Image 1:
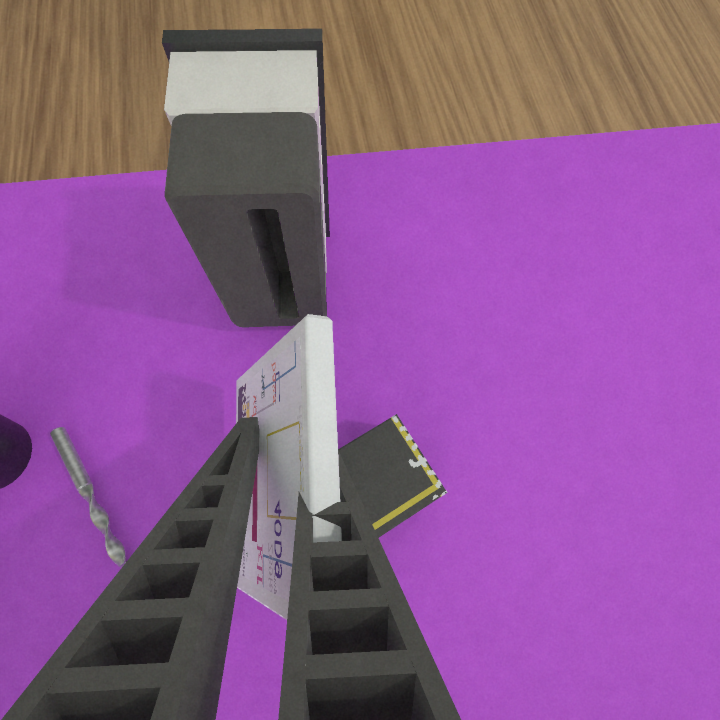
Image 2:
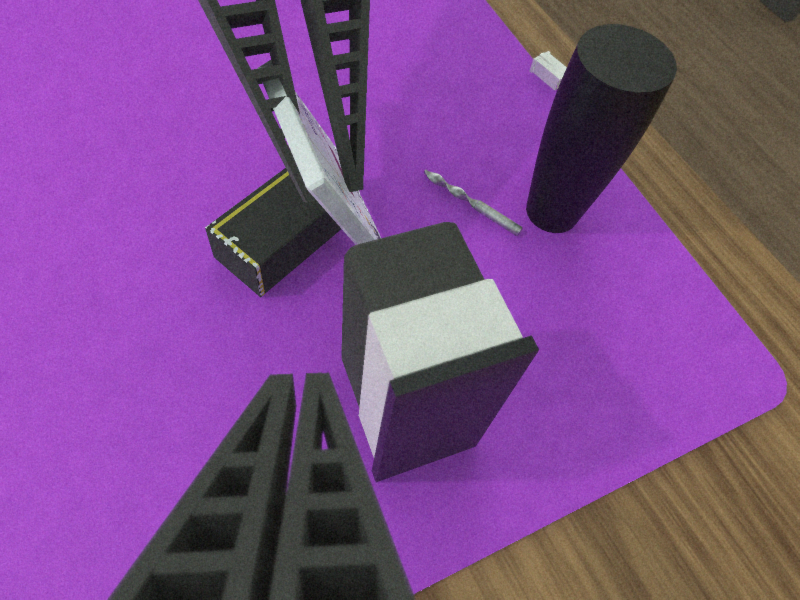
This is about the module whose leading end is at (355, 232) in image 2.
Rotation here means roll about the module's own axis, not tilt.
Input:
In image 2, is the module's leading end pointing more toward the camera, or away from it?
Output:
toward
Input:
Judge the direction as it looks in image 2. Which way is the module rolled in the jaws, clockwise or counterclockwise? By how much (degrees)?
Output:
counterclockwise, 25.4°
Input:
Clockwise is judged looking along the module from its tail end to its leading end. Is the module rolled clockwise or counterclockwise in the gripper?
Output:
clockwise
